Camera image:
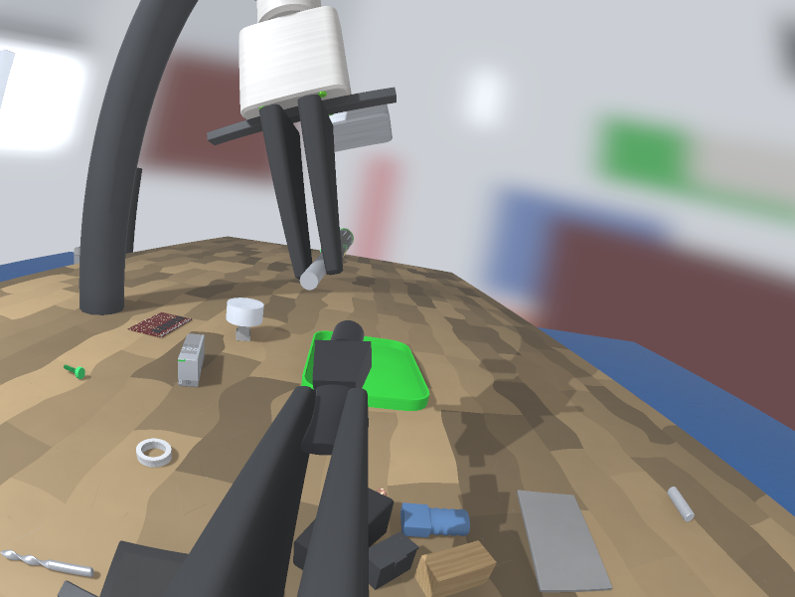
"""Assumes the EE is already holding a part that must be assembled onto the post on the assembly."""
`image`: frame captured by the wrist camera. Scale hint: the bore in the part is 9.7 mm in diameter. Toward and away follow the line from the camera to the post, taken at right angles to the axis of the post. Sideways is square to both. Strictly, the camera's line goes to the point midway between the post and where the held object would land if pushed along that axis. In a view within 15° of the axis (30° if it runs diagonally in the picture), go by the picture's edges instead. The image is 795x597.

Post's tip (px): (308, 281)
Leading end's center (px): (348, 333)
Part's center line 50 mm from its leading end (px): (333, 395)
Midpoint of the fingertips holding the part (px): (332, 403)
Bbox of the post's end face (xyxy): [299, 272, 317, 289]
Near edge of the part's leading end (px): (355, 321)
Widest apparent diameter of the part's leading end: 31 px
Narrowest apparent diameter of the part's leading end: 27 px
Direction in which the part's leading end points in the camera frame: [0.00, -0.38, 0.93]
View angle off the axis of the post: 23 degrees
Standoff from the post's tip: 2 mm
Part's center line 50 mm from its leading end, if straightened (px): (330, 391)
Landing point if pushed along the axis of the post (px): (349, 332)
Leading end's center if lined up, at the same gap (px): (307, 282)

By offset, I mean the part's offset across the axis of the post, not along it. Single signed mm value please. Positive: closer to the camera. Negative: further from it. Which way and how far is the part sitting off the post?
-14

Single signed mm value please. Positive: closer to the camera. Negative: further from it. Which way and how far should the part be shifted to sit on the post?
14

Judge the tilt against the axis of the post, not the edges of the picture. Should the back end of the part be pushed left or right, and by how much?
Left, 2°

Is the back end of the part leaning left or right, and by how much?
Right, 2°

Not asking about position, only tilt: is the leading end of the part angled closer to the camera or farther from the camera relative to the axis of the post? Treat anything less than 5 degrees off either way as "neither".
neither
